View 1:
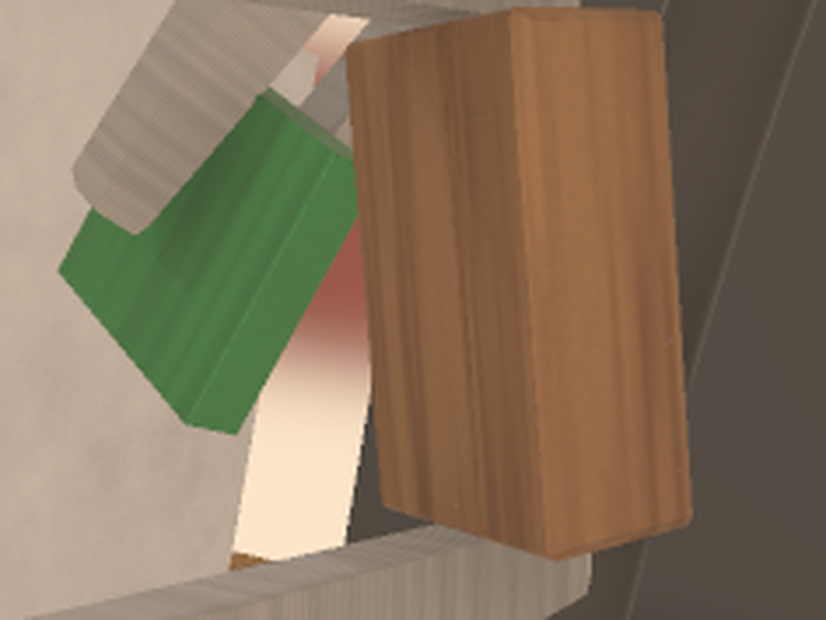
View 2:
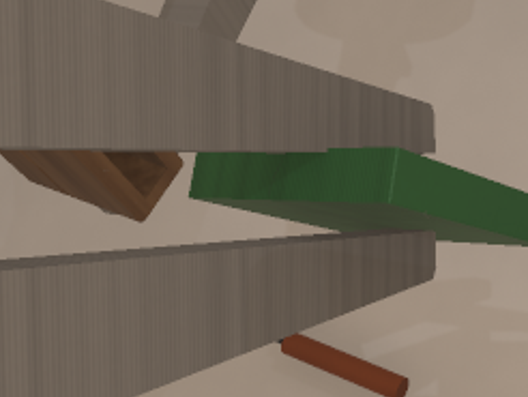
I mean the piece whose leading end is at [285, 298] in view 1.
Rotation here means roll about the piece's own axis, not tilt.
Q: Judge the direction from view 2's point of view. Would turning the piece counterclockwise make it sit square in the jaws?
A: Yes
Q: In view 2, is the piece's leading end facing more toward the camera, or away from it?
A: Away
